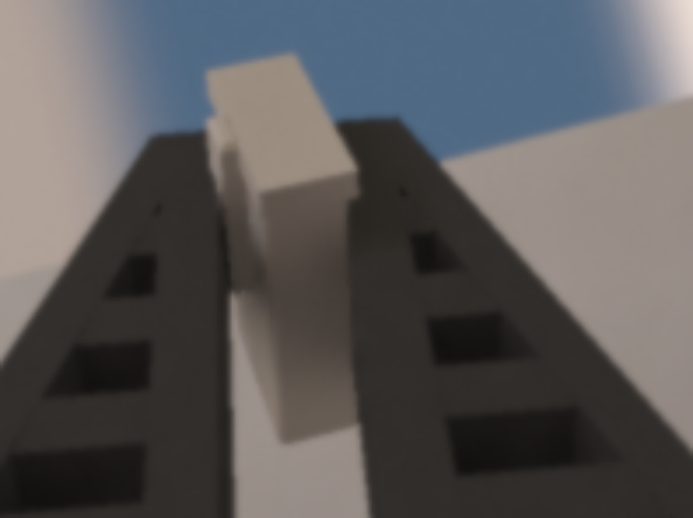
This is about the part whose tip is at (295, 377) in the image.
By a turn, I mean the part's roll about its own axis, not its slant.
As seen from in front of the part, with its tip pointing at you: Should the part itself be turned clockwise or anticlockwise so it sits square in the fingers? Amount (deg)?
anticlockwise, 13°

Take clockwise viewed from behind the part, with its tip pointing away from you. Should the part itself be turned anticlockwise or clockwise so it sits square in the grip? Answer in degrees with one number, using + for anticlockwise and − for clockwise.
-13

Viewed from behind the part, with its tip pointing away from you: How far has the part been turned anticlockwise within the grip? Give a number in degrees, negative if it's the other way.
13
